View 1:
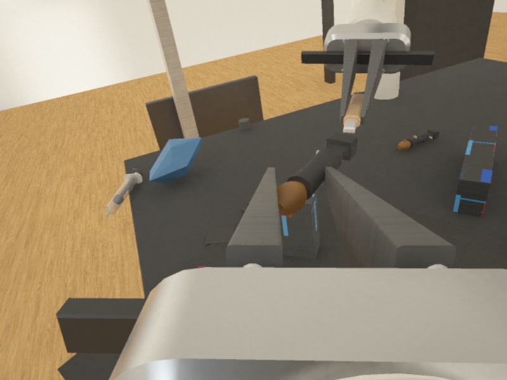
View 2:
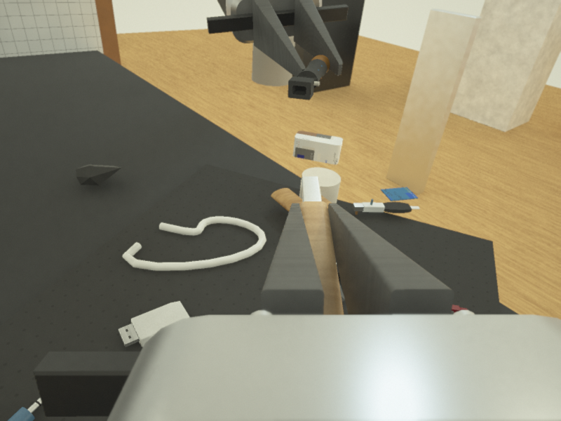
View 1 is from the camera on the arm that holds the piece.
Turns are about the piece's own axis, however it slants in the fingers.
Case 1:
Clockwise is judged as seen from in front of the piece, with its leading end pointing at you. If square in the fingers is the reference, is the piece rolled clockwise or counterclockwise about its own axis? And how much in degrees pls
clockwise, 4°
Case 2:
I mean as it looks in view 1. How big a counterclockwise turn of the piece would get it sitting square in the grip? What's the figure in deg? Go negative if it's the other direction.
-4
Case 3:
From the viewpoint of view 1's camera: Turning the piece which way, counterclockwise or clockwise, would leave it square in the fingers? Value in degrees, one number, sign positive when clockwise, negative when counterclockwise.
4
